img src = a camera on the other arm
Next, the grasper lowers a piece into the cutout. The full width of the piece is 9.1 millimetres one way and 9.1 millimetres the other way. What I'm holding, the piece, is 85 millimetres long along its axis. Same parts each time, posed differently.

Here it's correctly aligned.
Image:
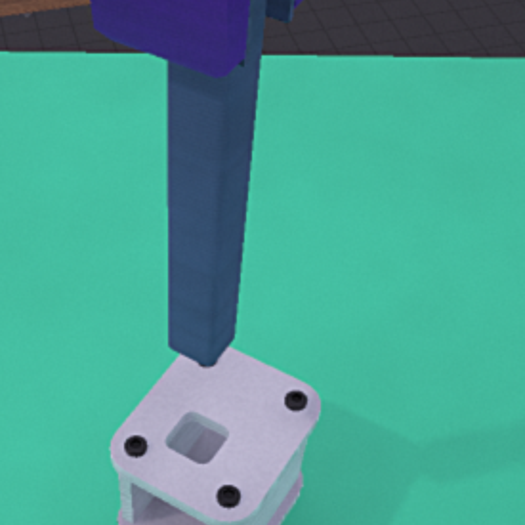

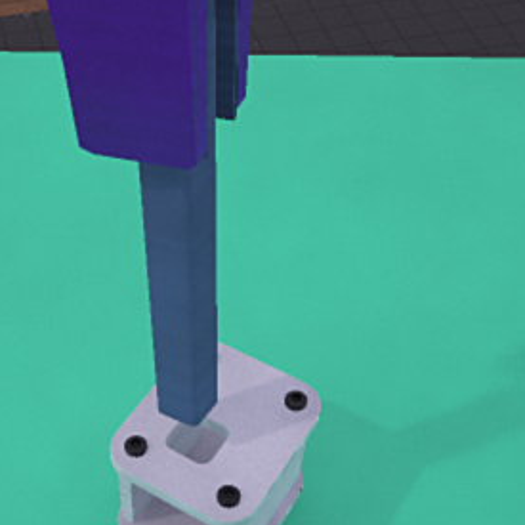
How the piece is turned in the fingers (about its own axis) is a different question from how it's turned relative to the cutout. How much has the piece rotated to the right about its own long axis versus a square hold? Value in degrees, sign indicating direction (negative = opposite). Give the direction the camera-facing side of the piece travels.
-10.4
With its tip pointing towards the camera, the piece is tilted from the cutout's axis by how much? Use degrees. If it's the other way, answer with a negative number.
8.1
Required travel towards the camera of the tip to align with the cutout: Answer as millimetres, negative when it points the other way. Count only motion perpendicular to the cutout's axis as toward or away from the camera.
1
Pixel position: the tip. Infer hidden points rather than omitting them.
(188, 406)
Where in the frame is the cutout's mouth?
(197, 437)
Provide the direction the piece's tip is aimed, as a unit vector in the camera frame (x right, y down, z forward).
[0.06, 0.67, 0.74]

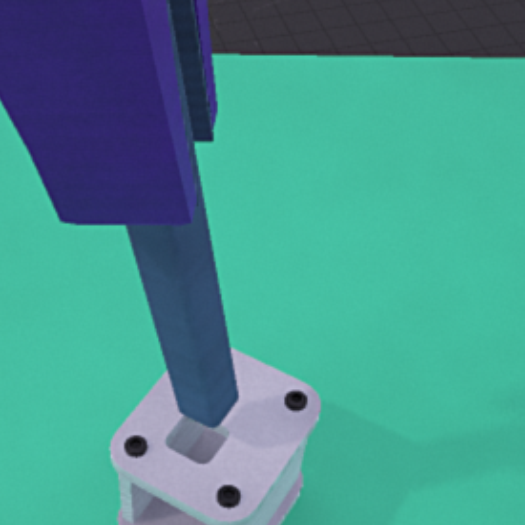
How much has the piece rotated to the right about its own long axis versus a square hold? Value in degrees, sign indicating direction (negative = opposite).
-24.2
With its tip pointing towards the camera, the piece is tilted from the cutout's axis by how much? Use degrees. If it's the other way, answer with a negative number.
-3.1
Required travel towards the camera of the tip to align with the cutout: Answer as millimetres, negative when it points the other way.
1
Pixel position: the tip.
(209, 404)
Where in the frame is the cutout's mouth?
(197, 437)
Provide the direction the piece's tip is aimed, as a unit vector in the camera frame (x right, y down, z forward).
[0.19, 0.51, 0.84]

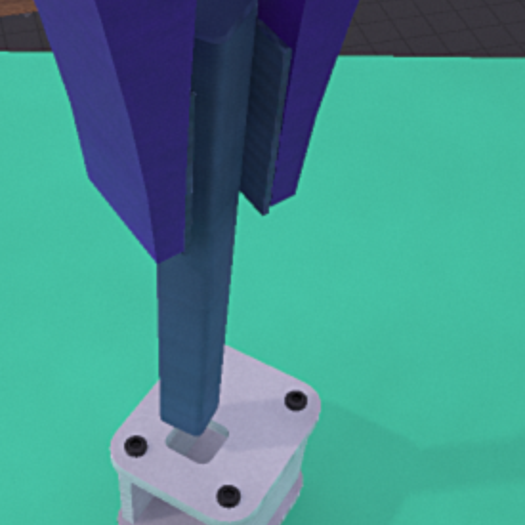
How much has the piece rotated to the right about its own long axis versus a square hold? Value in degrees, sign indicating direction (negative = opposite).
29.6
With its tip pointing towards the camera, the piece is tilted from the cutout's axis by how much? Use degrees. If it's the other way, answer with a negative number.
-6.2
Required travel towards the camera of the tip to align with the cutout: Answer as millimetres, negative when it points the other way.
0
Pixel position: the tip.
(189, 411)
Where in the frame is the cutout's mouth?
(197, 437)
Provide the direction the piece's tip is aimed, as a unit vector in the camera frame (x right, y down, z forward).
[0.02, 0.46, 0.89]

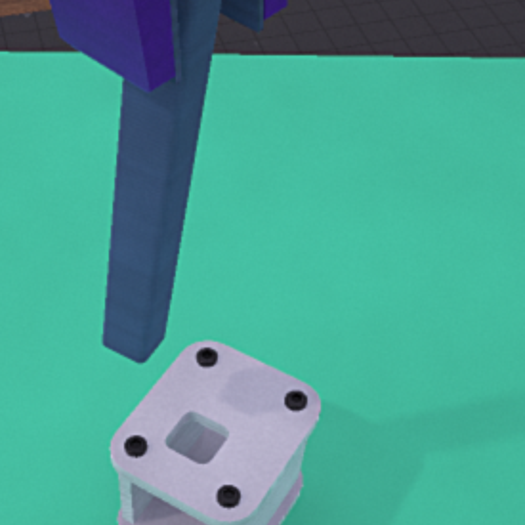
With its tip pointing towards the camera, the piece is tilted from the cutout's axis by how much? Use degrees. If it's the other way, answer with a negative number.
0.9
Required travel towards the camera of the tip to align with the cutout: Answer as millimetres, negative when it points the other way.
5
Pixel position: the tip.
(133, 340)
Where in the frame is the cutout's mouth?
(197, 437)
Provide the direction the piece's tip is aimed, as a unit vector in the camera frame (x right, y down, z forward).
[-0.10, 0.56, 0.82]

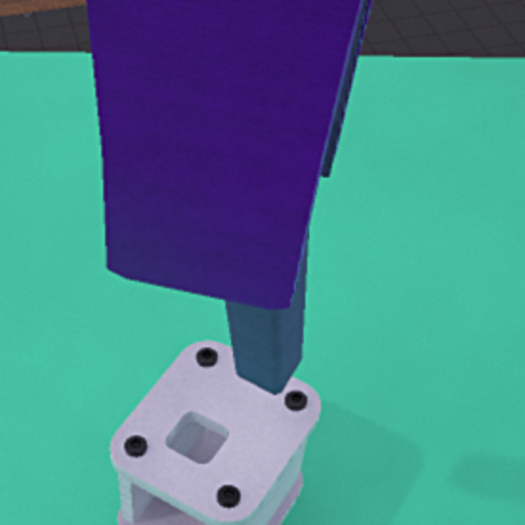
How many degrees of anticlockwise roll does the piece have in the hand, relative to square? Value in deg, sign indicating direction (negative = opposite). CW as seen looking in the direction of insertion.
-17.9
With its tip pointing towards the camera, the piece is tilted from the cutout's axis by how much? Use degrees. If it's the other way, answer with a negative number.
-19.3
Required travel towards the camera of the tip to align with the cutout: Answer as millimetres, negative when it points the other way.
-1
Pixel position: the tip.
(268, 364)
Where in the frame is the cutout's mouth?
(197, 437)
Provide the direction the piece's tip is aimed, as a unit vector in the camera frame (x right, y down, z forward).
[0.15, 0.25, 0.96]

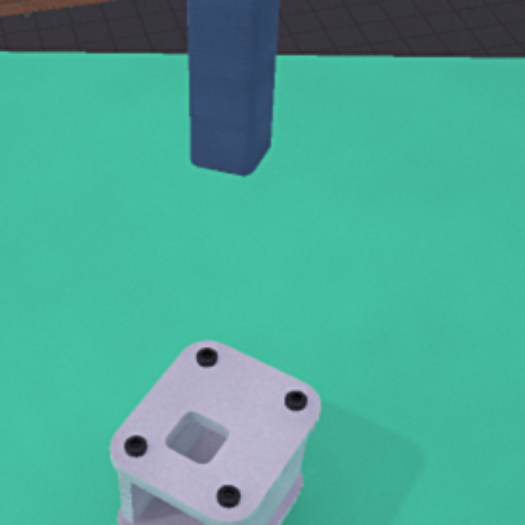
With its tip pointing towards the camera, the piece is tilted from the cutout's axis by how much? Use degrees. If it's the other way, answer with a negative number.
5.9
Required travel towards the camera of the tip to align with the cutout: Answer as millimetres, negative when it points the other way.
2
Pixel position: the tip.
(230, 155)
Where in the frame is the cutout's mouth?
(197, 437)
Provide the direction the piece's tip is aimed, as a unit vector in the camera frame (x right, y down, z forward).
[0.05, 0.64, 0.77]

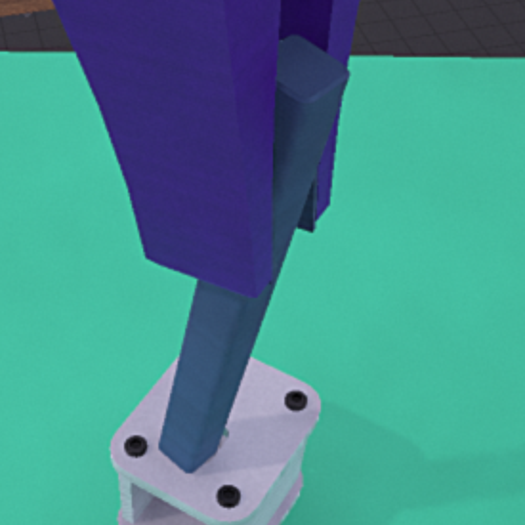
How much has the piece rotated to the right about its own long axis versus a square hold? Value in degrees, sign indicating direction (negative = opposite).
-10.2
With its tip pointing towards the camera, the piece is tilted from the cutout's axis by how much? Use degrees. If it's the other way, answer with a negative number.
-3.0
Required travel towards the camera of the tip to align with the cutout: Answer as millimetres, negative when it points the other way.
-4
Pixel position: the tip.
(187, 448)
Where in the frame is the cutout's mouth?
(197, 437)
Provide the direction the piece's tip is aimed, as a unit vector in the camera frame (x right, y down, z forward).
[-0.11, 0.50, 0.86]
